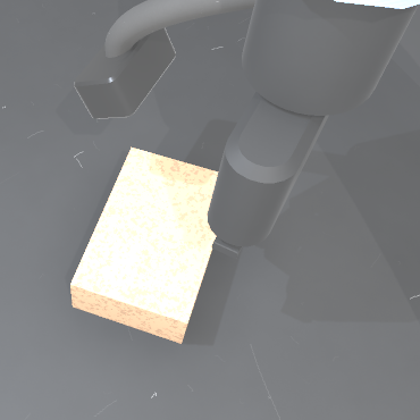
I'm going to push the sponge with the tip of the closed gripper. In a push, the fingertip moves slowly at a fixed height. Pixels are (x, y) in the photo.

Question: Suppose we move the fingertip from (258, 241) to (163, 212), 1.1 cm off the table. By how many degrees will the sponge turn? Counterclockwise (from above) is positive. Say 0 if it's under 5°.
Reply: 25
